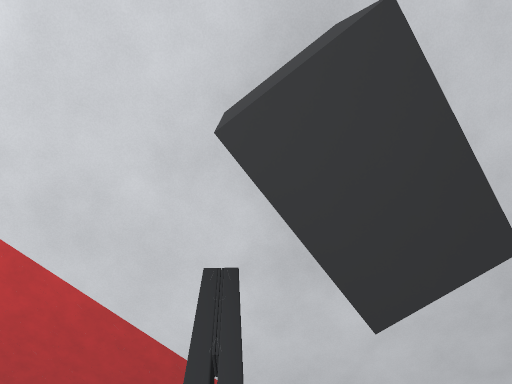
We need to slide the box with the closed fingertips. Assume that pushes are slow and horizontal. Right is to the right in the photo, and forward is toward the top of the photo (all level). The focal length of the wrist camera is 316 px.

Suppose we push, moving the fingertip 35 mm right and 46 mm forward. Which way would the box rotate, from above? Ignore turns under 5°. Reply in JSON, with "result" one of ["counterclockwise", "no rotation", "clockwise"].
{"result": "clockwise"}

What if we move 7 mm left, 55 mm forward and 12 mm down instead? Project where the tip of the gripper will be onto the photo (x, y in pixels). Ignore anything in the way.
(200, 151)

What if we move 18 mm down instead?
(224, 258)

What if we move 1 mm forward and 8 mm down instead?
(223, 266)

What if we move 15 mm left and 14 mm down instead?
(193, 262)
